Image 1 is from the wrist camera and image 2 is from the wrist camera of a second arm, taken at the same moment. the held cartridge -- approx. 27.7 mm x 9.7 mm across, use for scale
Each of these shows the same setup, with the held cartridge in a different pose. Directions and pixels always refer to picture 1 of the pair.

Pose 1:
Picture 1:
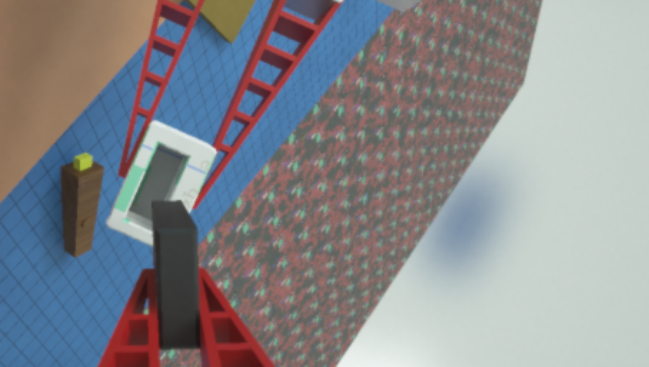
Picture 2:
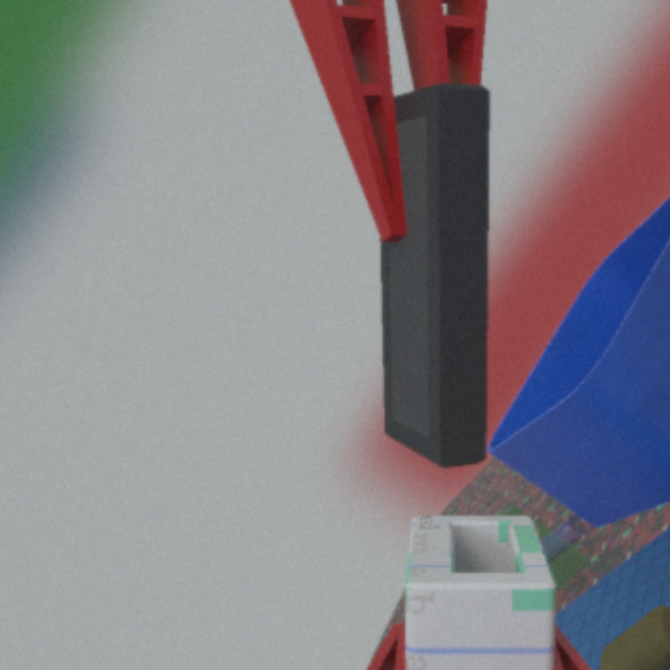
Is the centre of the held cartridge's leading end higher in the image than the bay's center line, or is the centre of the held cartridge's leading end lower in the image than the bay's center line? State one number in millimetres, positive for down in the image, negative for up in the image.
15.9

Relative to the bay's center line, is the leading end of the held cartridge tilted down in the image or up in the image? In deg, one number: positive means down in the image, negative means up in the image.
2.4

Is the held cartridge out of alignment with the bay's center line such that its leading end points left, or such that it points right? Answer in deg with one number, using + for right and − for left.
-1.4

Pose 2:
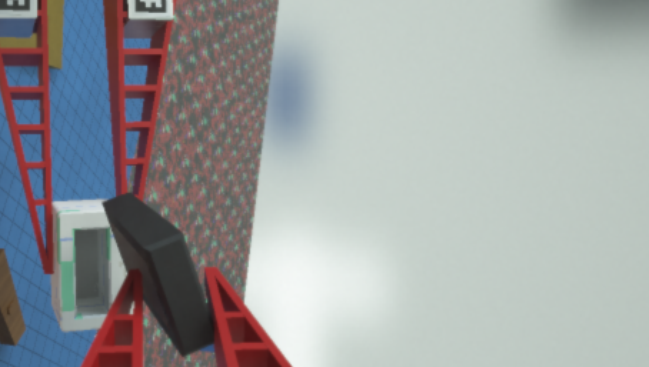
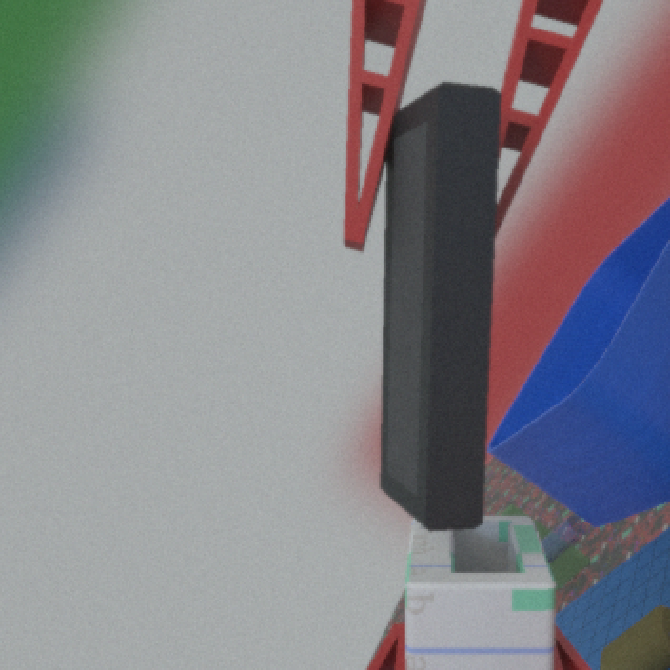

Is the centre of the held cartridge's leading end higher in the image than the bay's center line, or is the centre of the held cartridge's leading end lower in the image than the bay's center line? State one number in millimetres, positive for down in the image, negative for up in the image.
-14.2

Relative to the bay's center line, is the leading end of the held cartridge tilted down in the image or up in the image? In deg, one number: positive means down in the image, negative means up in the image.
-2.1

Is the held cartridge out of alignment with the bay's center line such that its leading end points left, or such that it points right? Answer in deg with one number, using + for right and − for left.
1.8
